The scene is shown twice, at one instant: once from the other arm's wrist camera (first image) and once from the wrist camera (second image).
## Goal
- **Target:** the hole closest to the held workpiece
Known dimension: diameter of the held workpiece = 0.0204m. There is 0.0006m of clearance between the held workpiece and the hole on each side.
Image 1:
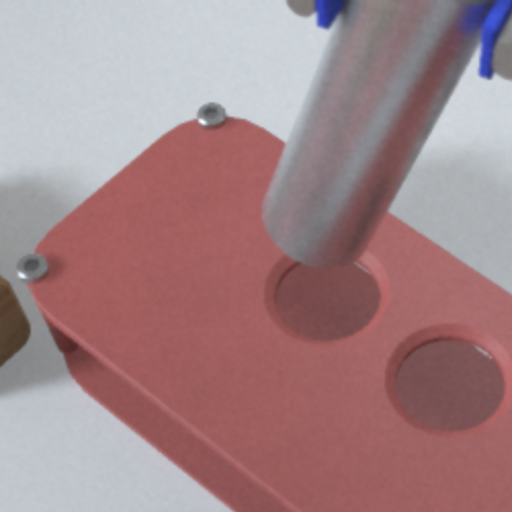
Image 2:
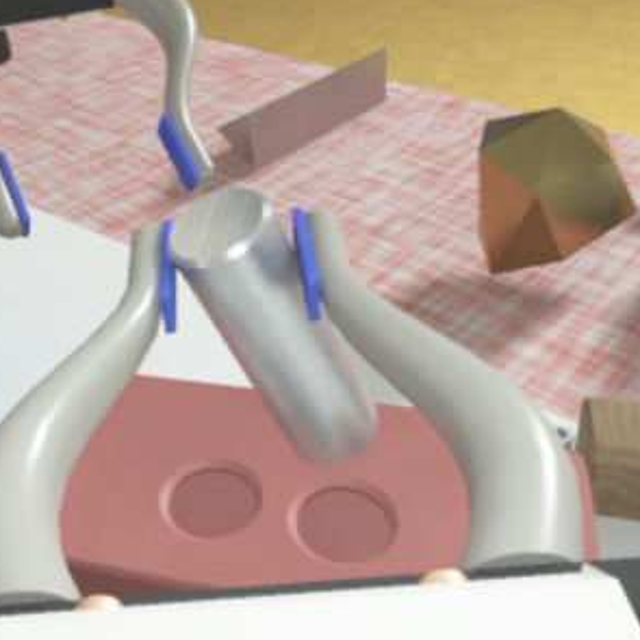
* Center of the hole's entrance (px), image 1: (327, 291)
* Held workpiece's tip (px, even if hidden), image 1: (315, 224)
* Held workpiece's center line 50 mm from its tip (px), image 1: (412, 21)
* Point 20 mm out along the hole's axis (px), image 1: (320, 228)
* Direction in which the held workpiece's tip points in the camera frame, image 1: [-0.33, 0.40, 0.85]
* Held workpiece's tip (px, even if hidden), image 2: (334, 429)
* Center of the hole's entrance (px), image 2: (342, 518)
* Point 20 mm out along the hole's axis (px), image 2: (340, 457)
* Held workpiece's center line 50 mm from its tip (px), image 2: (247, 278)
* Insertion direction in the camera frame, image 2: [0.11, 0.87, 0.48]
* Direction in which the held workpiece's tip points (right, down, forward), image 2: [0.42, 0.73, 0.55]
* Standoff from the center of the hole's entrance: 25.4 mm
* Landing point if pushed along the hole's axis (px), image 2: (336, 507)
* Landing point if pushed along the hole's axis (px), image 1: (324, 304)
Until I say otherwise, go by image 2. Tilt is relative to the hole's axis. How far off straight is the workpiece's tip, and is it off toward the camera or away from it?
10°, away from the camera
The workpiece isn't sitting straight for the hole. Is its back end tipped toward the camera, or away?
Toward
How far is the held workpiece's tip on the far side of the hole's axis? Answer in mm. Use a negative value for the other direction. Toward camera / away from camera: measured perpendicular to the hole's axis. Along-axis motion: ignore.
3.0
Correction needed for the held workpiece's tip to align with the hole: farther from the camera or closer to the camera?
Closer
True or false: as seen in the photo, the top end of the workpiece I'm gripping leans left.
True
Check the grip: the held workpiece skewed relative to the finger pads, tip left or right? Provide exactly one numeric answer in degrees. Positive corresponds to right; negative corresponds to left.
19
